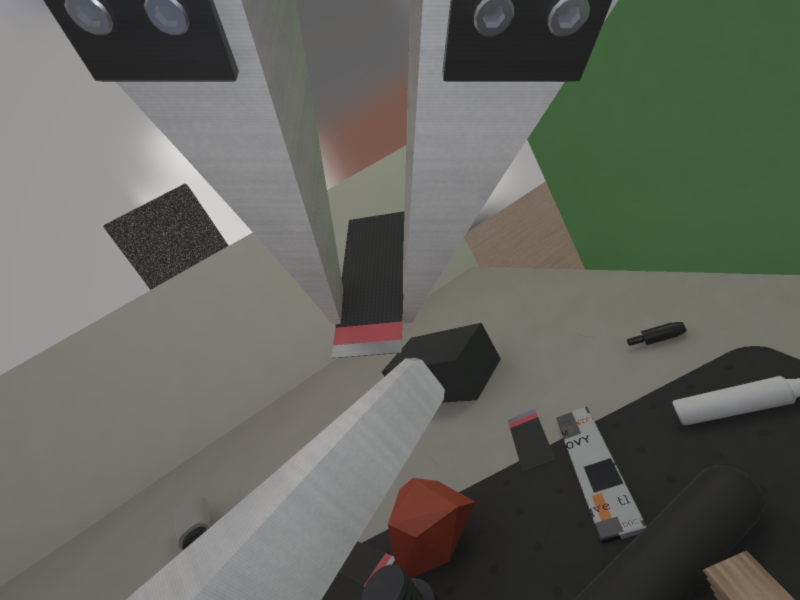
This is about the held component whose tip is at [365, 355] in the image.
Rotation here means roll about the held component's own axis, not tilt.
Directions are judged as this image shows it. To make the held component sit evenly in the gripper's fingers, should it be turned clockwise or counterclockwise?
clockwise
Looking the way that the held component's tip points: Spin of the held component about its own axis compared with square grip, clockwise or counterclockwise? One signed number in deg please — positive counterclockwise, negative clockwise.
-15
